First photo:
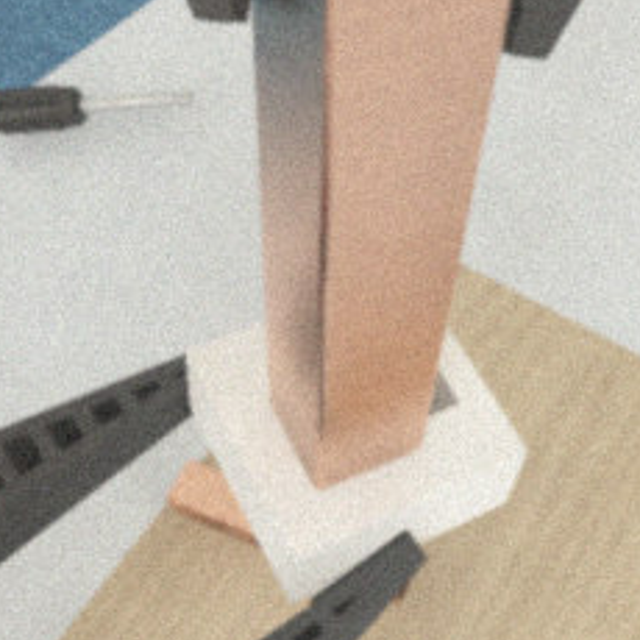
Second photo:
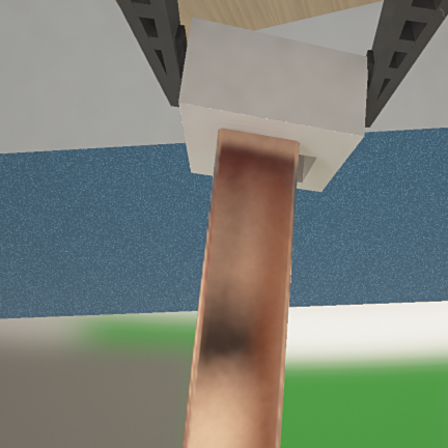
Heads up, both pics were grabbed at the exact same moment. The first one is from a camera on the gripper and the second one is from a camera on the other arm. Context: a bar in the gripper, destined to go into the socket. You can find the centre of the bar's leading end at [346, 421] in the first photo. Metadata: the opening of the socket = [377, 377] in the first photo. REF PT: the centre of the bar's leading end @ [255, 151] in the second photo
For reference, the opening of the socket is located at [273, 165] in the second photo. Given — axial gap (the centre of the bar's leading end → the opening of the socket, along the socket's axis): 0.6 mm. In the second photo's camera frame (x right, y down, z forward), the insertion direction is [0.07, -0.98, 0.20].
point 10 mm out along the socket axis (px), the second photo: [269, 198]
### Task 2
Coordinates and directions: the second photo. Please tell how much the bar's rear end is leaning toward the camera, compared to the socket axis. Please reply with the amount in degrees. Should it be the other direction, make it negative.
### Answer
+2
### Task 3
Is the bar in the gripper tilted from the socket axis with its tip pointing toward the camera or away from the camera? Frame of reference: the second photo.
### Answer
away
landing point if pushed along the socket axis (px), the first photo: [345, 423]
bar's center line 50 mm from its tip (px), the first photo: [359, 236]
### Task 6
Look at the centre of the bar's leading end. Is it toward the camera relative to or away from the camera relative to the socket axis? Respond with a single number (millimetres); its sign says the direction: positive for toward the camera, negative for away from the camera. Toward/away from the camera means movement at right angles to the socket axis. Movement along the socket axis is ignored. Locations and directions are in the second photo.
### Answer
+9
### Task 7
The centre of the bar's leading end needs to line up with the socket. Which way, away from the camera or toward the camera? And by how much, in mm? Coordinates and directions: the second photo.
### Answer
away, 9 mm
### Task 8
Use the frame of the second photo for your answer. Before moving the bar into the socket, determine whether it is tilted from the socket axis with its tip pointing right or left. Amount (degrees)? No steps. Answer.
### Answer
left, 1°
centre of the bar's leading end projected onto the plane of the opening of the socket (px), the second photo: [255, 149]
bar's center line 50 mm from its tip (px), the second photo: [238, 345]
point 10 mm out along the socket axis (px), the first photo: [383, 346]
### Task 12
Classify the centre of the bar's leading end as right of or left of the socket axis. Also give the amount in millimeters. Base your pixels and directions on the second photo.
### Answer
left, 5 mm
